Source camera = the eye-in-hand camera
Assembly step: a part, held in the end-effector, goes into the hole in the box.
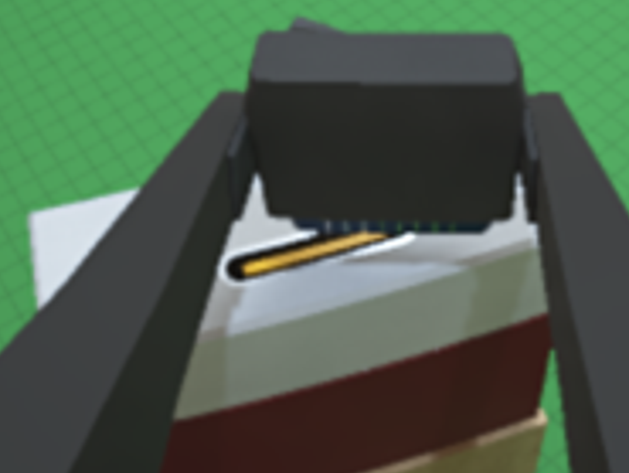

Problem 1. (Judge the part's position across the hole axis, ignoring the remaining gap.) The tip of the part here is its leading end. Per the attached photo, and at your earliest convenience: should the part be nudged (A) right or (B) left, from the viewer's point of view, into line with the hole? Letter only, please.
B
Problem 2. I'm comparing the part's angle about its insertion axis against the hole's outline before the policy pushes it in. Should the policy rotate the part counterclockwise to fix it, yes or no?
Yes.
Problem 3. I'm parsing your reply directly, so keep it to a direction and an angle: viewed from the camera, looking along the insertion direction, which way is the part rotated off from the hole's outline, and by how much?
clockwise 20°
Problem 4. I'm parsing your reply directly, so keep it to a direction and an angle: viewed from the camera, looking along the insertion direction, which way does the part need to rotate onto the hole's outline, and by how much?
counterclockwise 20°
